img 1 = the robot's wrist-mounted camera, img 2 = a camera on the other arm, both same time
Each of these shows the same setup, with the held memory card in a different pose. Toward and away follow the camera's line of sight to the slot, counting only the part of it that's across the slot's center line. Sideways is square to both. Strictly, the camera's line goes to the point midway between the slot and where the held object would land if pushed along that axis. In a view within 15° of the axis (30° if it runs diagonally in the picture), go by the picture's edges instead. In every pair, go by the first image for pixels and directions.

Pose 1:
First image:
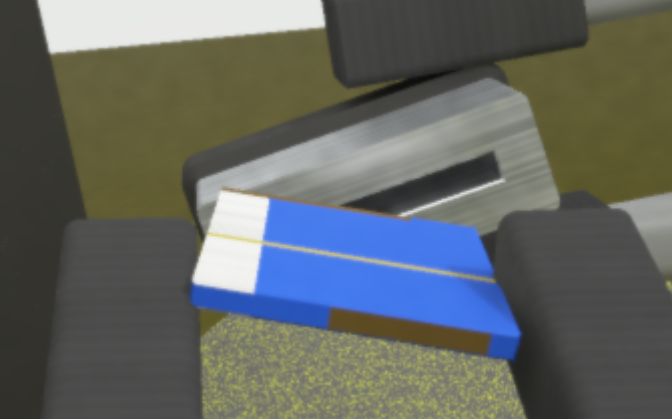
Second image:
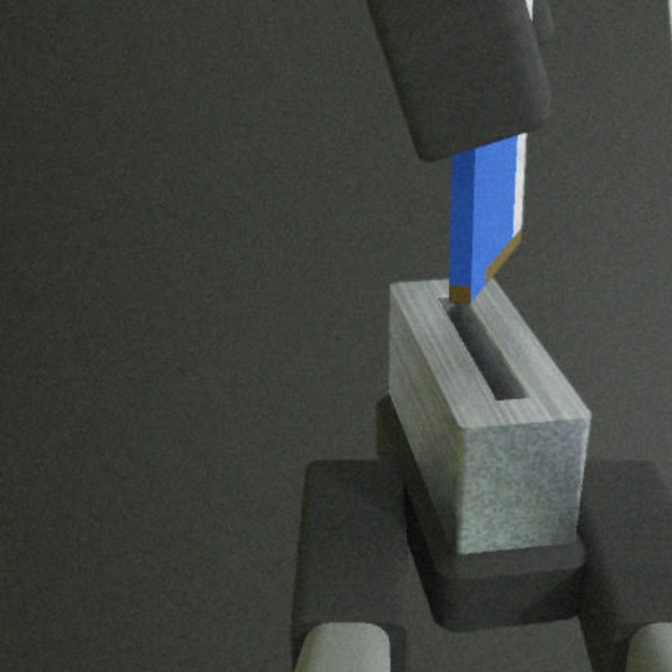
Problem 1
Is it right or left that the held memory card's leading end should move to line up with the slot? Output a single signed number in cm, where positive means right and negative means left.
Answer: 0.39

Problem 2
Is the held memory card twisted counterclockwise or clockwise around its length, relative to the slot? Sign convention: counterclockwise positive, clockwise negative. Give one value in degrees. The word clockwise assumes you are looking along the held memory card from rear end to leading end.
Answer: -28

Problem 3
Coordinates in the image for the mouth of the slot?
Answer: (378, 207)

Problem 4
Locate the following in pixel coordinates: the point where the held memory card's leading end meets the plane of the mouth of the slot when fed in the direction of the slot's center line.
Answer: (338, 204)

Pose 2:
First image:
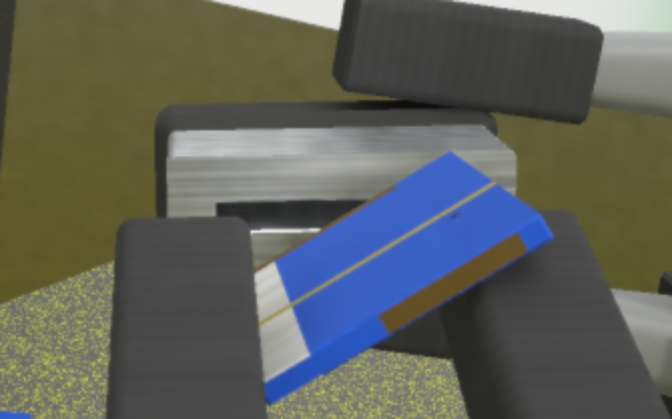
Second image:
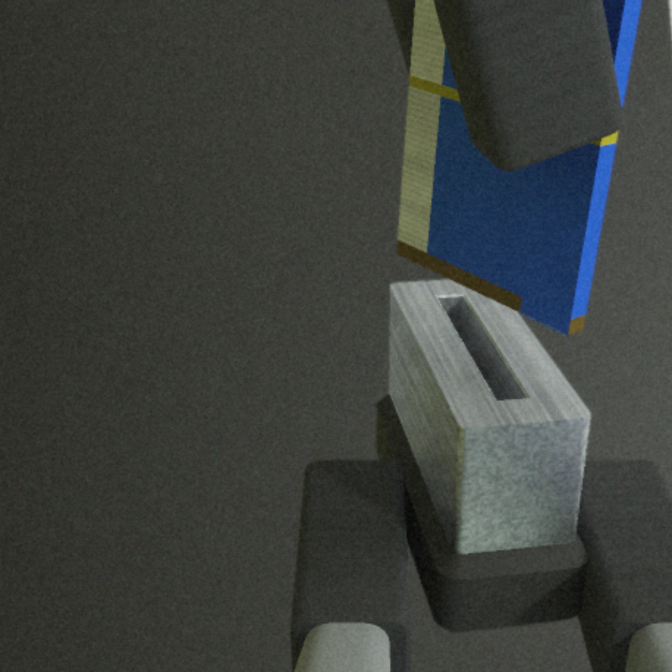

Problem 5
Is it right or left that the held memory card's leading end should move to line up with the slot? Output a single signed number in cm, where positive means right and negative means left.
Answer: 0.01

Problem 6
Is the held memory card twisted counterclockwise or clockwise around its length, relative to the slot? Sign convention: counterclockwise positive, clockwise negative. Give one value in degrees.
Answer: 30

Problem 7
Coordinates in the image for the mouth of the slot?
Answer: (341, 214)

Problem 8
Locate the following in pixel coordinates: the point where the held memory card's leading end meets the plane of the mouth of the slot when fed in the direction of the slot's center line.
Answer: (339, 212)

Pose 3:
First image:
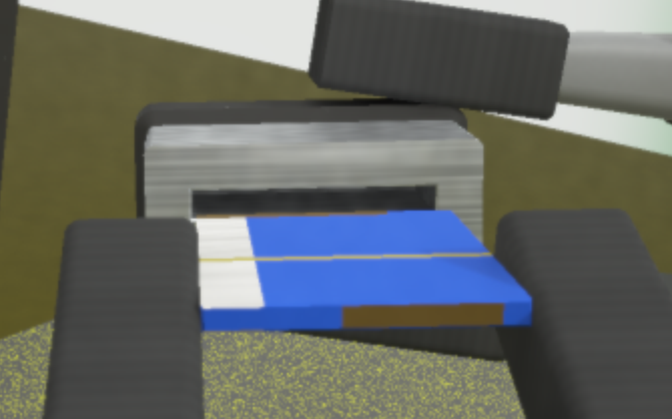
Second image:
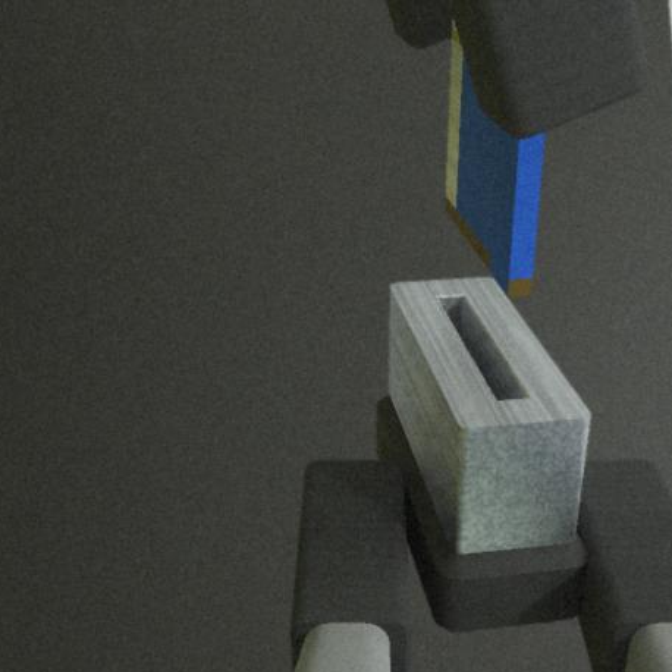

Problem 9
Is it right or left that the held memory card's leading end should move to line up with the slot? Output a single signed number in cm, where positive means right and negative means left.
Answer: 0.00

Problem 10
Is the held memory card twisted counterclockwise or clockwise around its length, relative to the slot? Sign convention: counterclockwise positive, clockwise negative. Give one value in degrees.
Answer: 0

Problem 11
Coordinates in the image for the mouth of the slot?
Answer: (313, 202)

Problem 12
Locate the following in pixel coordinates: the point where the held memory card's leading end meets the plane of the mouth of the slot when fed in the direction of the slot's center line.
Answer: (313, 202)
